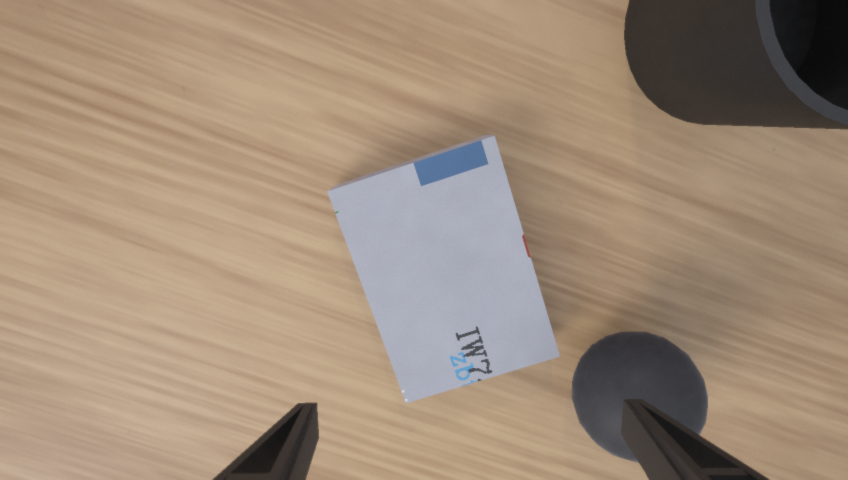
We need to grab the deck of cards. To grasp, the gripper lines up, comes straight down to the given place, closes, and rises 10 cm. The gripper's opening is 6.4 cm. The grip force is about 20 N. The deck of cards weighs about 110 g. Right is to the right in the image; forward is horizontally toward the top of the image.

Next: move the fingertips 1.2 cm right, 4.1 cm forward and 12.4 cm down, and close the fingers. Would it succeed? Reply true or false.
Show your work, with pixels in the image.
Open fingertips: (397, 168) and (551, 167)
Their height above the table: 0.8 cm
Way in: a finger hits the deck of cards at (395, 168).
Answer: false
